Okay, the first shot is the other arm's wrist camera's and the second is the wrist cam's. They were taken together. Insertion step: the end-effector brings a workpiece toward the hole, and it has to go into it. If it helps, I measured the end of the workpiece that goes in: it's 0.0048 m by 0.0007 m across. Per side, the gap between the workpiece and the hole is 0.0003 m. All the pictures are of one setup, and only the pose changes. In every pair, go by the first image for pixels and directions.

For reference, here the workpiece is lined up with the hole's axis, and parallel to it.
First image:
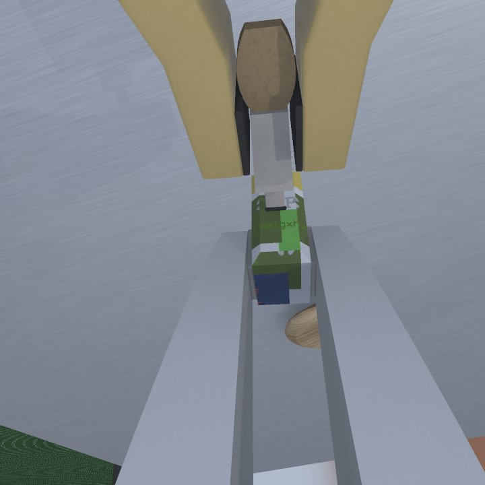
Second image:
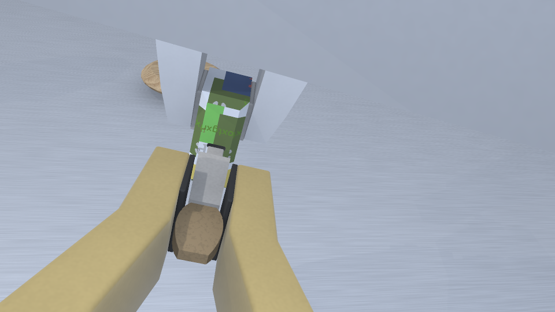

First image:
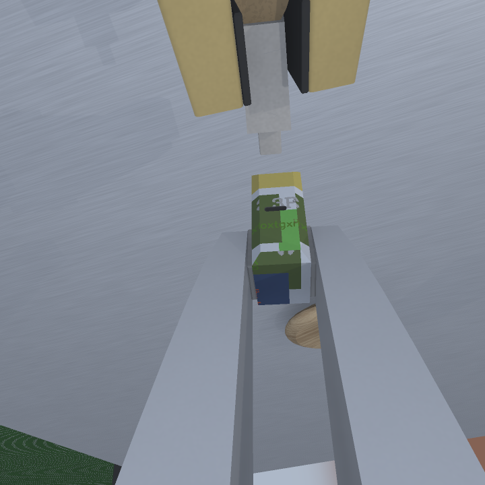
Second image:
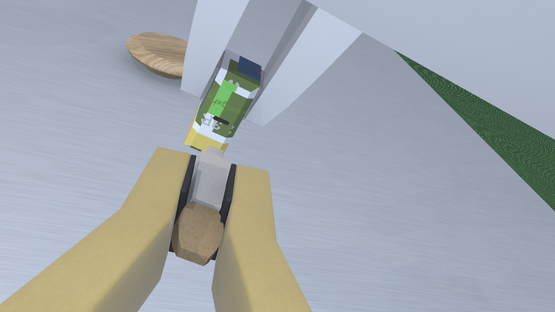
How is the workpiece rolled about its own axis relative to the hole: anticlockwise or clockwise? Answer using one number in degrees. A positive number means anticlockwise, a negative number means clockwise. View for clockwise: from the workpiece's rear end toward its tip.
0

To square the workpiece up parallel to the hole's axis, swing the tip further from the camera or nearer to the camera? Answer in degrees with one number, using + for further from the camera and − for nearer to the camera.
0

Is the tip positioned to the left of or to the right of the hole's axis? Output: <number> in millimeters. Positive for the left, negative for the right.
0.2

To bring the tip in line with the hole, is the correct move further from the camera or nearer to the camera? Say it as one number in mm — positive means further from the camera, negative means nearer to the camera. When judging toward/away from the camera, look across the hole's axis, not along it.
0.0

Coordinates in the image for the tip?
(270, 153)

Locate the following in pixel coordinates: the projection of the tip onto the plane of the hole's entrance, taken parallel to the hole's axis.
(274, 208)

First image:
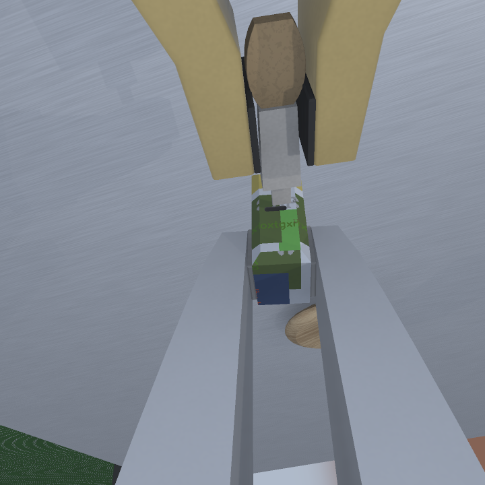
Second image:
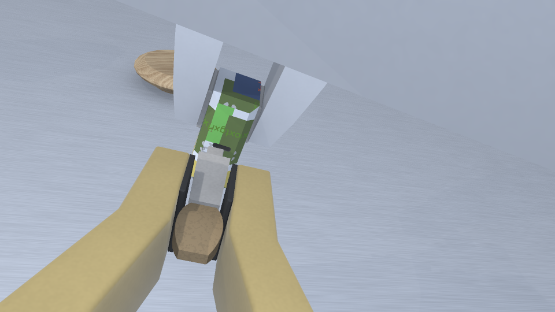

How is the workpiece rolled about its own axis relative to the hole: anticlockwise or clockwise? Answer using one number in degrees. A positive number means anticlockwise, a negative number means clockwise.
6

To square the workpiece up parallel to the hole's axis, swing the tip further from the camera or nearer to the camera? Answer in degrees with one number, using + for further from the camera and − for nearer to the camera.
0

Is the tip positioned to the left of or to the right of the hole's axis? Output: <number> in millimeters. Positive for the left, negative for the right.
-1.6

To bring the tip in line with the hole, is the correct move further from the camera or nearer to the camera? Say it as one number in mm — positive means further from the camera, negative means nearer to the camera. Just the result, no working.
0.0

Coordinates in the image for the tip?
(281, 203)

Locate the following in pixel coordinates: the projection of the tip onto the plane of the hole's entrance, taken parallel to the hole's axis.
(281, 208)

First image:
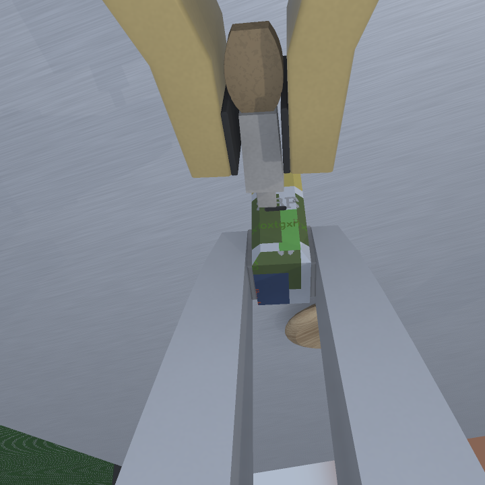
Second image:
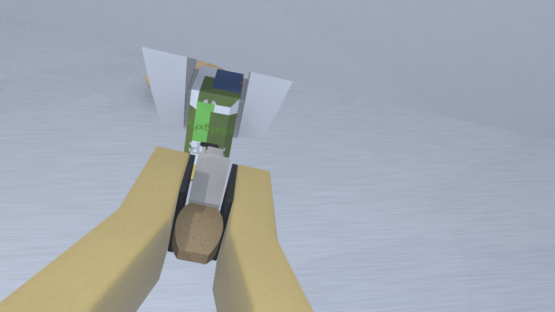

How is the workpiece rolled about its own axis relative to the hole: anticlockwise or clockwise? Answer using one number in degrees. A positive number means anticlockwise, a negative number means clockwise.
-3

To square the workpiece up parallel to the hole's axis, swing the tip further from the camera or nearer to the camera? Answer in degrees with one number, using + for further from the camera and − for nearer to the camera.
0

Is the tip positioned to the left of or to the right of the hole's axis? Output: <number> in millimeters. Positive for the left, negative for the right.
2.0

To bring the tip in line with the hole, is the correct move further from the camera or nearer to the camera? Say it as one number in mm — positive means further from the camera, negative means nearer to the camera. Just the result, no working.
-0.2

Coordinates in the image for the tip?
(267, 206)

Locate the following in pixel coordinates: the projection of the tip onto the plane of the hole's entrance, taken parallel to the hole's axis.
(267, 208)
